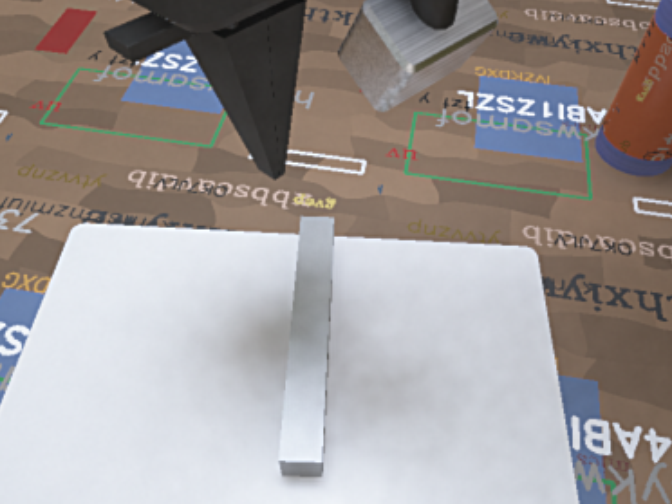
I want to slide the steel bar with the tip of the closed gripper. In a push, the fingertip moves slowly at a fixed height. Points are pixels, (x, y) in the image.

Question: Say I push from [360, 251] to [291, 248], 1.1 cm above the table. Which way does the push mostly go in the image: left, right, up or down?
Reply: left

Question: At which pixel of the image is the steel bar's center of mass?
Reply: [310, 333]

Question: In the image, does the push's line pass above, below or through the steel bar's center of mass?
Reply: Above it

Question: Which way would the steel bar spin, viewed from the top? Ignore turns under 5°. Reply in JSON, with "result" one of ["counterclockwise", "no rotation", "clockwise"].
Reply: {"result": "counterclockwise"}
